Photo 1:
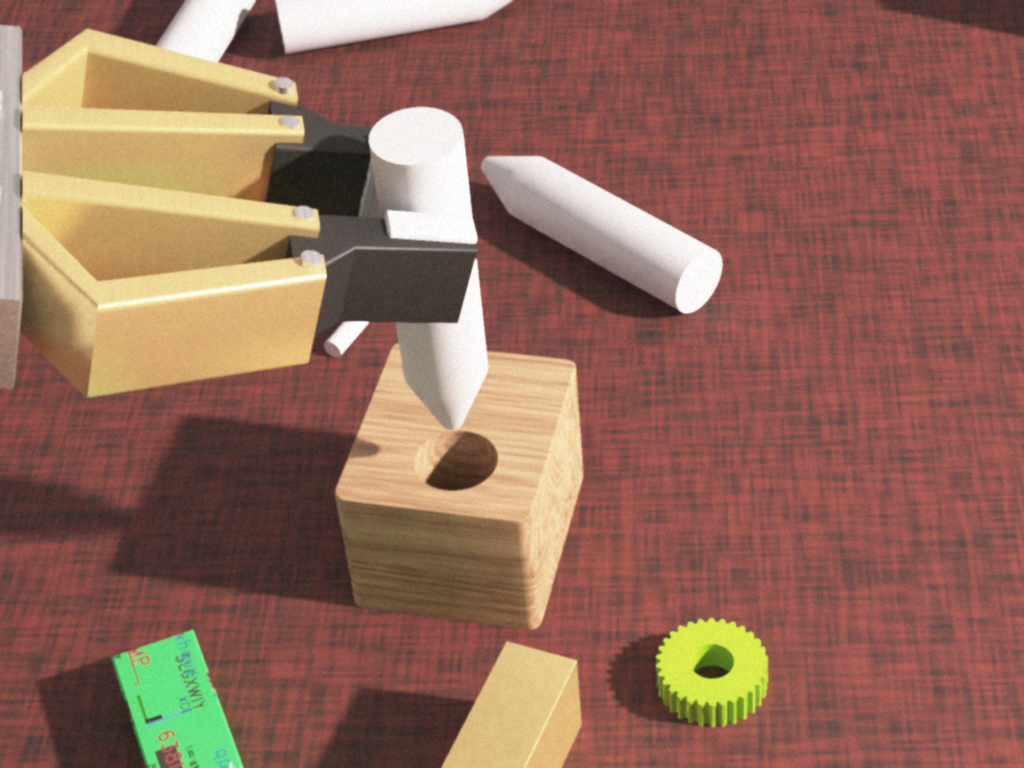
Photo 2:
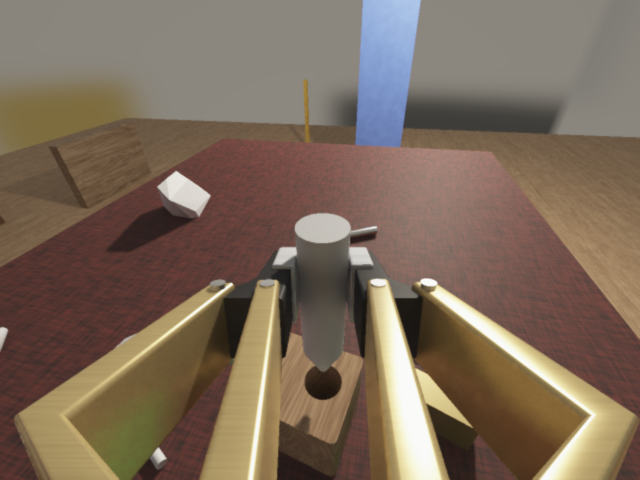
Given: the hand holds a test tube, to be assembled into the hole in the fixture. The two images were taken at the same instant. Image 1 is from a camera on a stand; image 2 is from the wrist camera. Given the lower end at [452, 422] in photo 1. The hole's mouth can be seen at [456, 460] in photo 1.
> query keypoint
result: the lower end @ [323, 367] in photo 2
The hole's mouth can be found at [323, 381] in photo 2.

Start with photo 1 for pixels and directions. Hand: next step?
It's lined up and straight, so guide it straight in.
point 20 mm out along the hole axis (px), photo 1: [448, 403]
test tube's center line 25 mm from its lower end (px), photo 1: [442, 349]
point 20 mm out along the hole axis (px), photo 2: [322, 360]
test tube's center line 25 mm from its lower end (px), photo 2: [323, 337]
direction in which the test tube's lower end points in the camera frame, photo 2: [0.01, 0.82, 0.57]
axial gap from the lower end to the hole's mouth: 13.6 mm
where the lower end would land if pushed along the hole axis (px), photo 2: [323, 380]
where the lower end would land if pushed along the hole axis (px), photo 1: [456, 461]
